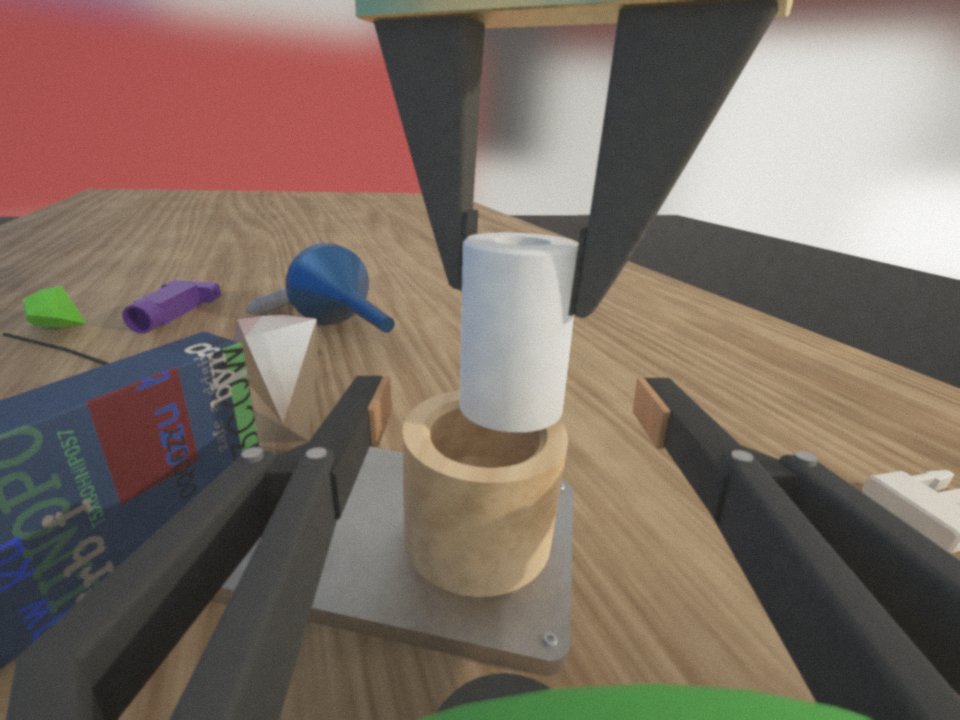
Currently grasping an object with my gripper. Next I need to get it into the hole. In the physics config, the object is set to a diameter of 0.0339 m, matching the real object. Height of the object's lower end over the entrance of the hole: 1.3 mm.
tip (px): (510, 405)
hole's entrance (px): (485, 428)
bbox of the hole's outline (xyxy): [430, 400, 540, 462]
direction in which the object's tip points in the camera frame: [-0.04, 0.92, 0.38]
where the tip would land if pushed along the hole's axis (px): (510, 408)

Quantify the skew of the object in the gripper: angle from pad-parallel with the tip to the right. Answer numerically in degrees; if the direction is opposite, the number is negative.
+2.4

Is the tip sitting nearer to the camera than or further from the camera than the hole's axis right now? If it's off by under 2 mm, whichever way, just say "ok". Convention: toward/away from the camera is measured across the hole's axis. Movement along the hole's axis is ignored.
further

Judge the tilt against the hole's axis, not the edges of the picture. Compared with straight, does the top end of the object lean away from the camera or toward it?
away

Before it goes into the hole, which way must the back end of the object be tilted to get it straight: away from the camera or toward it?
The back end must be tilted 2.6° toward the camera.

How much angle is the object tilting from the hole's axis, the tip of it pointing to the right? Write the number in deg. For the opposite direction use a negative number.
+1.4

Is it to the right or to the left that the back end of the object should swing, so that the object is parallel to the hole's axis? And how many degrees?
1.4 deg right
